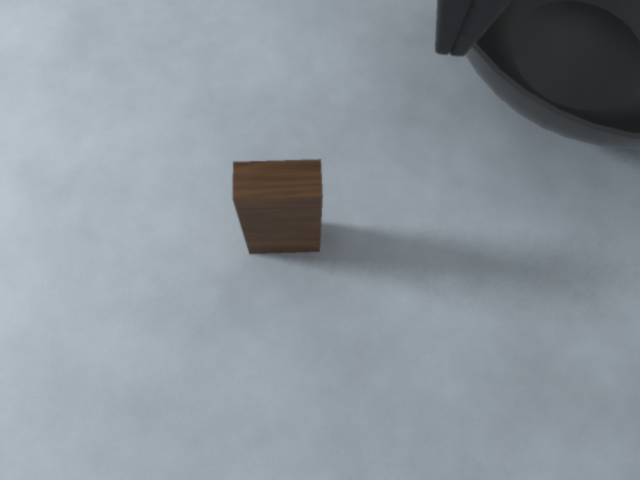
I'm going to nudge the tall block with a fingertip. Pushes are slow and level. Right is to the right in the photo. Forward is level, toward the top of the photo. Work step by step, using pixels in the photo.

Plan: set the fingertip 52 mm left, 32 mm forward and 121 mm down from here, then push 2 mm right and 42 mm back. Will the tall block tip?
Center of mass: (281, 211)
Path: (280, 157) to (282, 237)
The push is 36 mm up, and the edge of the base is 9 mm past the center of mass.
Tipping takes table friction over about 0.2, and most tables have more.
Answer: Yes
